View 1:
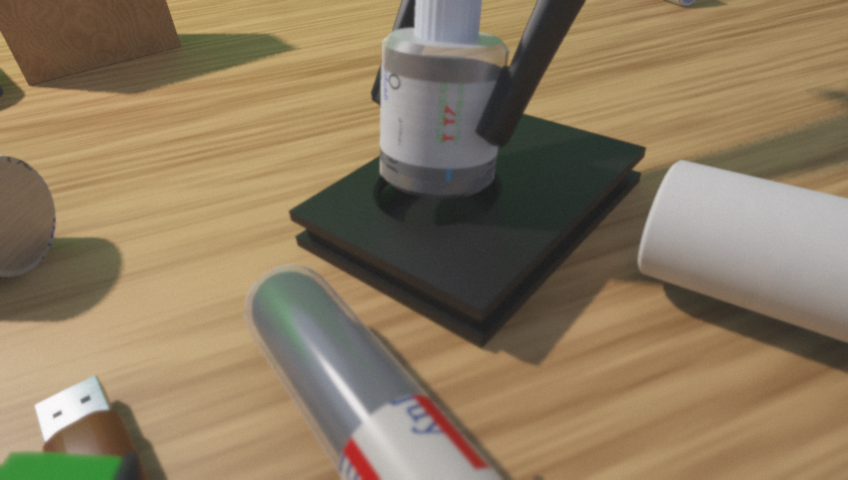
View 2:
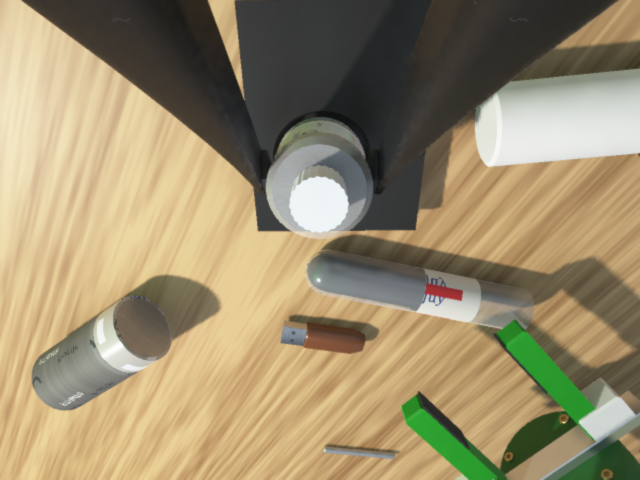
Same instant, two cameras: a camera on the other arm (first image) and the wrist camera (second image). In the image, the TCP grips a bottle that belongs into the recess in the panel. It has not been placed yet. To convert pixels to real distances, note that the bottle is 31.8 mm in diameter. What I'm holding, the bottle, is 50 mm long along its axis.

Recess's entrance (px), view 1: (437, 187)
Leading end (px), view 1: (436, 177)
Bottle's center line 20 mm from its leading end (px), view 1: (441, 107)
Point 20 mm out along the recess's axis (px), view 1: (433, 122)
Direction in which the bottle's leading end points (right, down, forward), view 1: [-0.05, 0.87, 0.49]
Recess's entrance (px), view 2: (322, 158)
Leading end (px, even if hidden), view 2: (320, 160)
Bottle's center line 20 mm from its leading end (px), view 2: (320, 175)
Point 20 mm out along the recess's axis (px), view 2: (322, 183)
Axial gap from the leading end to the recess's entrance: 2.8 mm
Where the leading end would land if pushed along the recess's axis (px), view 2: (320, 157)
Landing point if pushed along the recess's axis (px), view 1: (436, 186)
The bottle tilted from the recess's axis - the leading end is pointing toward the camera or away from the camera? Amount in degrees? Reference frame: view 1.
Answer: 9° toward
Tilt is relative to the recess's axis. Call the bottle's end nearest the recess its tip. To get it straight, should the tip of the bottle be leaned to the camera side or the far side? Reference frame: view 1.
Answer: Lean it 9° to the far side.
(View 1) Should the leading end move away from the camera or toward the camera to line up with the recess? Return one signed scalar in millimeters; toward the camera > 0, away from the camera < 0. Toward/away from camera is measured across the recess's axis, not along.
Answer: 0.8
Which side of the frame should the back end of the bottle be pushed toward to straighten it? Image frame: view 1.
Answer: Left
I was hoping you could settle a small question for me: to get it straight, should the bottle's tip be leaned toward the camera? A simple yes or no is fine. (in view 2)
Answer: Yes
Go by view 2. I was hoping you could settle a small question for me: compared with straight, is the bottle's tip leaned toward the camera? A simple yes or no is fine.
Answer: No
